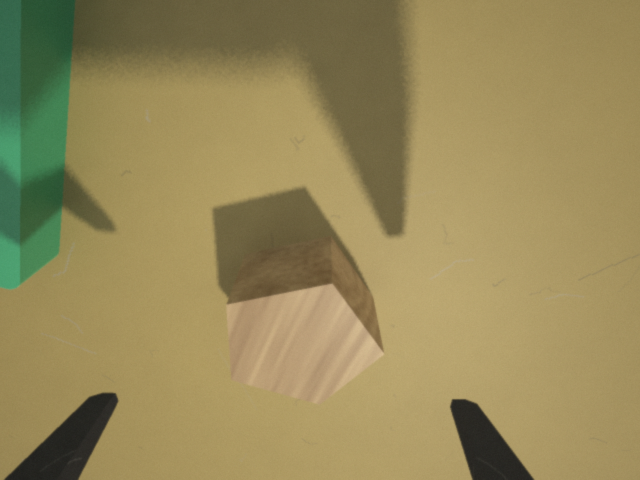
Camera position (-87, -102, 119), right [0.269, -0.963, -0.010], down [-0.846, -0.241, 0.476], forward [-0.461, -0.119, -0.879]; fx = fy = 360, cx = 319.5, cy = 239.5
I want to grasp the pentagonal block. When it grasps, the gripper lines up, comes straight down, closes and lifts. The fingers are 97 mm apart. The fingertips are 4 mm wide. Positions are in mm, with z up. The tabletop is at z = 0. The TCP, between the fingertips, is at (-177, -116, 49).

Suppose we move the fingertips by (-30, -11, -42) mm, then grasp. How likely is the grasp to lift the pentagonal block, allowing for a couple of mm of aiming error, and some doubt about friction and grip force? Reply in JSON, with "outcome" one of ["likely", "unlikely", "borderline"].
{"outcome": "unlikely"}

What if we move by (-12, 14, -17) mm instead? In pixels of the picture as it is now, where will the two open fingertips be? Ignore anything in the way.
(99, 369) and (383, 374)

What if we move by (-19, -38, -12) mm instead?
(243, 422) and (515, 427)

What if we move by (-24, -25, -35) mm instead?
(220, 372) and (454, 376)

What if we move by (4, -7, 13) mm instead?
(119, 435) and (497, 441)

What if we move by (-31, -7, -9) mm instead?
(149, 436) and (423, 441)
